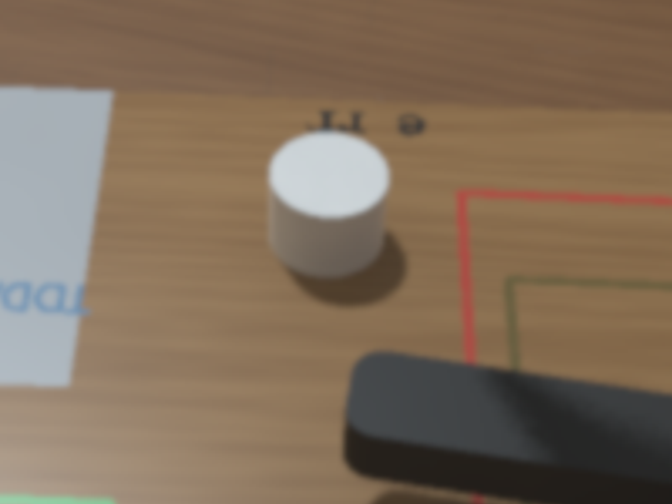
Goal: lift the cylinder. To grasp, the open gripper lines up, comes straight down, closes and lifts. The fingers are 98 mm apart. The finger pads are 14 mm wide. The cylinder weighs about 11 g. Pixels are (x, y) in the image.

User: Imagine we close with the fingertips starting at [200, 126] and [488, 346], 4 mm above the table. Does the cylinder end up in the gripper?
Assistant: Yes
